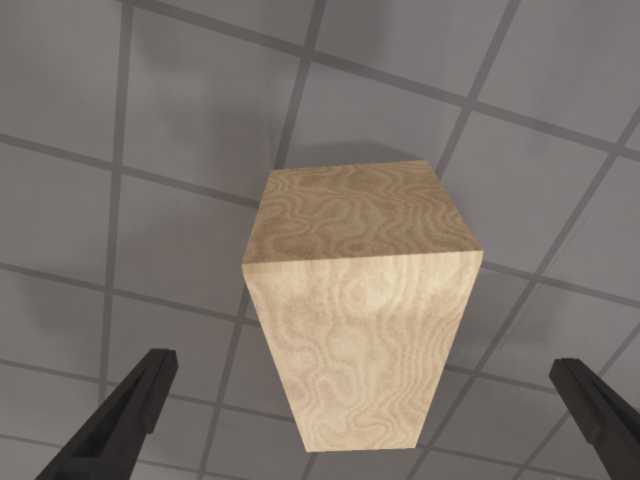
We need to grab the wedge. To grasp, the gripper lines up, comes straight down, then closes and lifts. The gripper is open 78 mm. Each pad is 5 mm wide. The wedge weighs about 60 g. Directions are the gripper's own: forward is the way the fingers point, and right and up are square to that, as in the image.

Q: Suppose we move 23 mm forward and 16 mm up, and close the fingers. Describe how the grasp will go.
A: It's held firmly, and lifts cleanly.
